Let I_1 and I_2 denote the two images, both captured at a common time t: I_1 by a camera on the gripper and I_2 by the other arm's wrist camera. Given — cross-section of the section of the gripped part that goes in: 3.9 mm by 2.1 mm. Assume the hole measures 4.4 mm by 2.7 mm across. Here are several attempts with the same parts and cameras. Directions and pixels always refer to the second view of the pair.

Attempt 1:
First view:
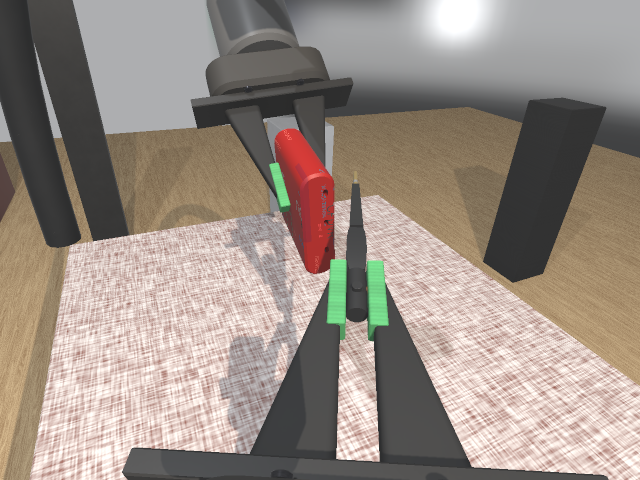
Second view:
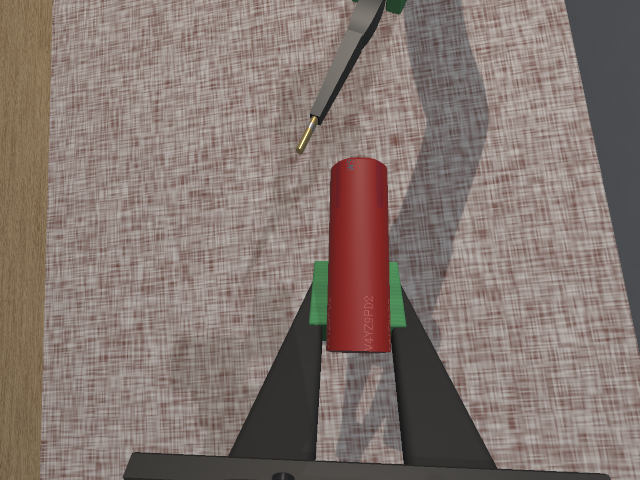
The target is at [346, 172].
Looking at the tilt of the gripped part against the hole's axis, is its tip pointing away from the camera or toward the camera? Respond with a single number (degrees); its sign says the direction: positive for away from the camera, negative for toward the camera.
0
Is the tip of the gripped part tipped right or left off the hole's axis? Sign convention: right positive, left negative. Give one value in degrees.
-22
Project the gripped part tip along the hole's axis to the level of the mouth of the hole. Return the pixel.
[298, 158]
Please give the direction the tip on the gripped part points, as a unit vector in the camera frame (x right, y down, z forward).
[-0.40, 0.88, -0.25]

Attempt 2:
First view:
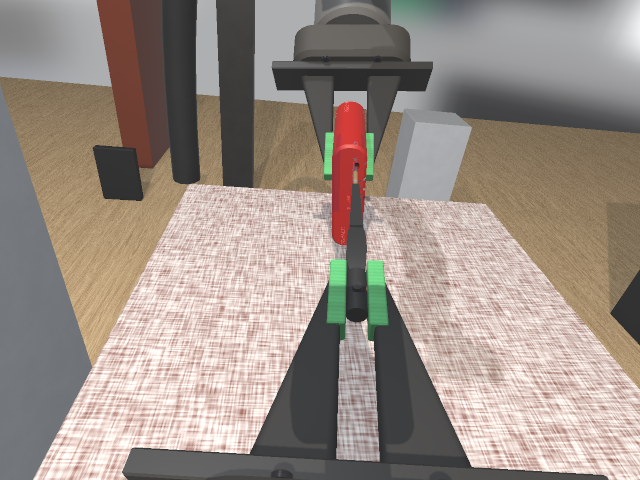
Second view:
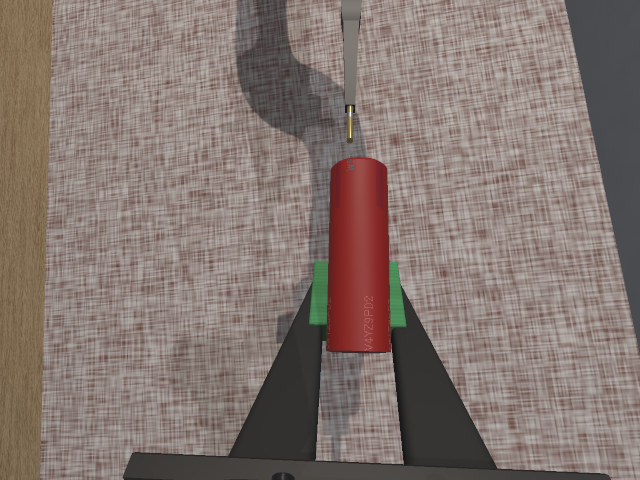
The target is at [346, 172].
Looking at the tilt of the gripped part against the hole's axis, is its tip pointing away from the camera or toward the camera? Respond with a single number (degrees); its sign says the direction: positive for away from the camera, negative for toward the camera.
0
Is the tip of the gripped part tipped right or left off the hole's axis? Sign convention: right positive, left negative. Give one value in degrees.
0
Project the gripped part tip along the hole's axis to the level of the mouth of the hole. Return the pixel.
[349, 169]
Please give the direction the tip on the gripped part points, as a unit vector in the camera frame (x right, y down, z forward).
[-0.03, 0.96, -0.28]

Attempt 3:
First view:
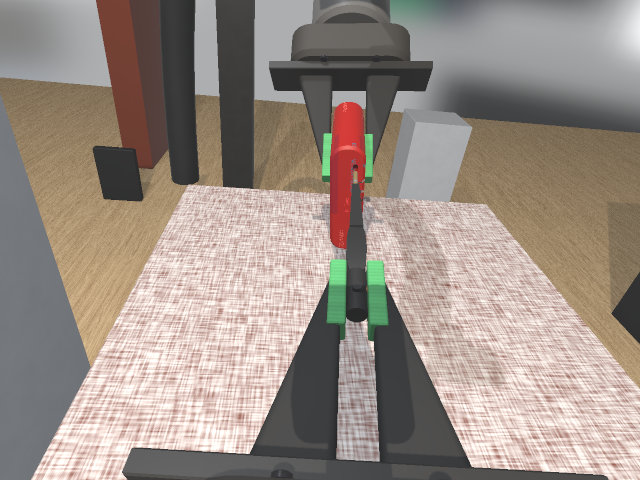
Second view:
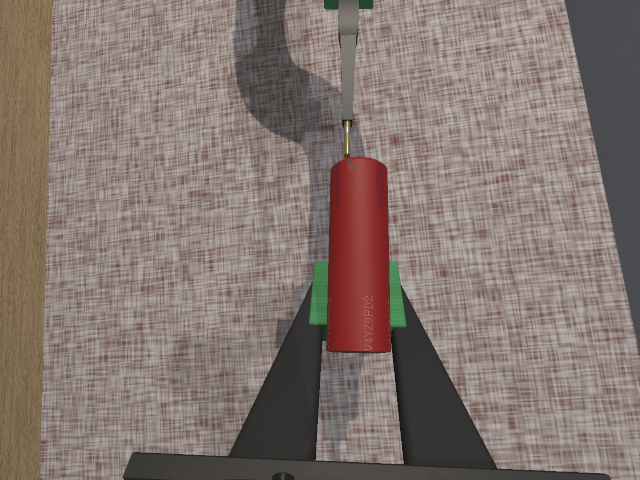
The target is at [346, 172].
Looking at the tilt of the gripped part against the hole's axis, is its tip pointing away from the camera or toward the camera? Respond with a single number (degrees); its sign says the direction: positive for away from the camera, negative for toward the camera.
0
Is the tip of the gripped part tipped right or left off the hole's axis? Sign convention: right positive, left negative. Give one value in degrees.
0
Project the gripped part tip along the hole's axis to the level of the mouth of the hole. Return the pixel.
[346, 172]
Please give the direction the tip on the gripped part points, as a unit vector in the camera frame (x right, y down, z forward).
[-0.03, 0.96, -0.28]

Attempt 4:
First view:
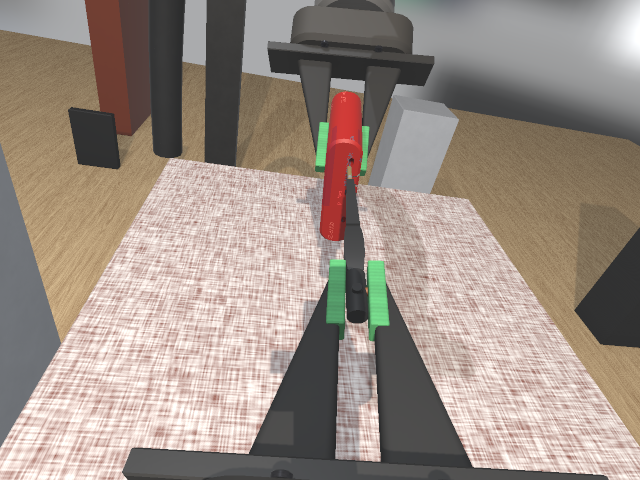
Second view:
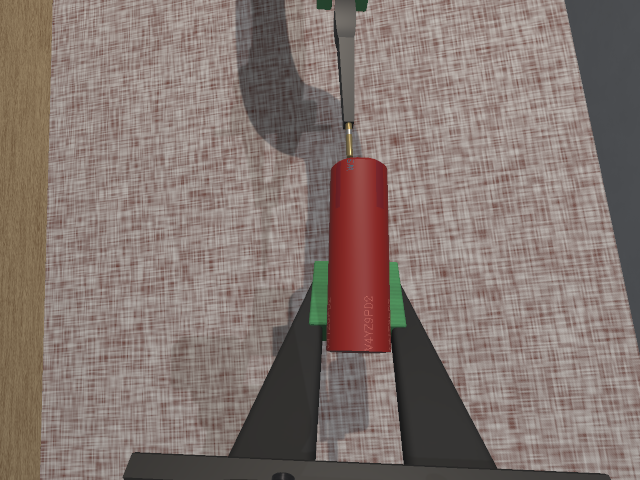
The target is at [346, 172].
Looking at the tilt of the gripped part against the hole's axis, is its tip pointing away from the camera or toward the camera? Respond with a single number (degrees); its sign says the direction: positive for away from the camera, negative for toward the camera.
0
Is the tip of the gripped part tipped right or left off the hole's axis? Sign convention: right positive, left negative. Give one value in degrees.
+2
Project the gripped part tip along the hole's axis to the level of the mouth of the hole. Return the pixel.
[349, 173]
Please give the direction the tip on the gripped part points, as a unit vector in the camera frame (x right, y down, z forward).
[0.01, 0.96, -0.28]

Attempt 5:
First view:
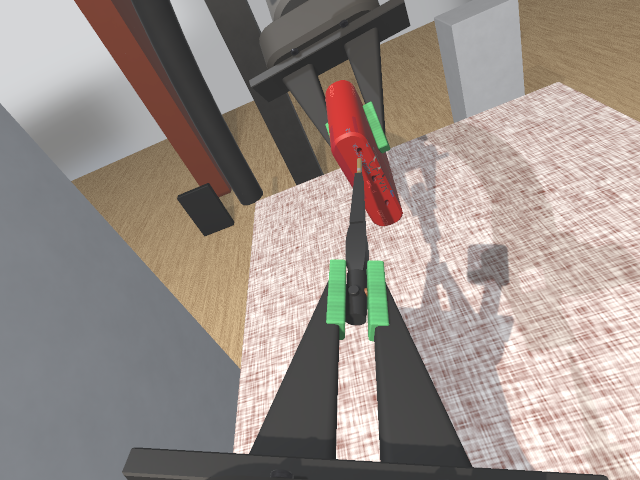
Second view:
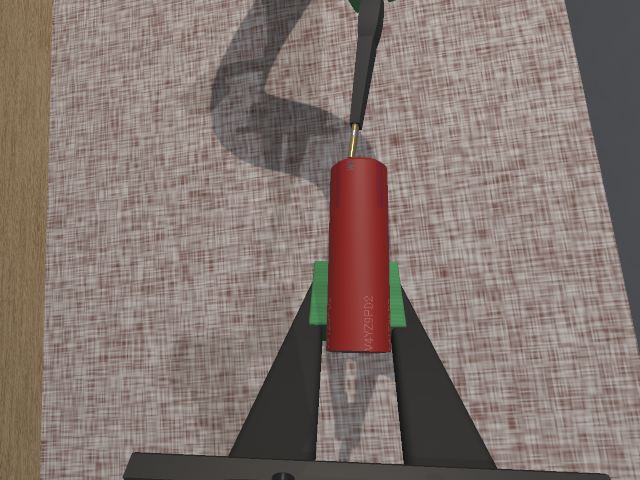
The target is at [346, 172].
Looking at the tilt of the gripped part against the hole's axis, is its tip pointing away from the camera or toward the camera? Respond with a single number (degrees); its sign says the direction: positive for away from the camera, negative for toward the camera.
+2
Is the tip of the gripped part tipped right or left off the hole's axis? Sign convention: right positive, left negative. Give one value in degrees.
-7
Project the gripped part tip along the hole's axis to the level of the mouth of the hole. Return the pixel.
[350, 173]
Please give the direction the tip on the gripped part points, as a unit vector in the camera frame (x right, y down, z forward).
[-0.15, 0.96, -0.23]
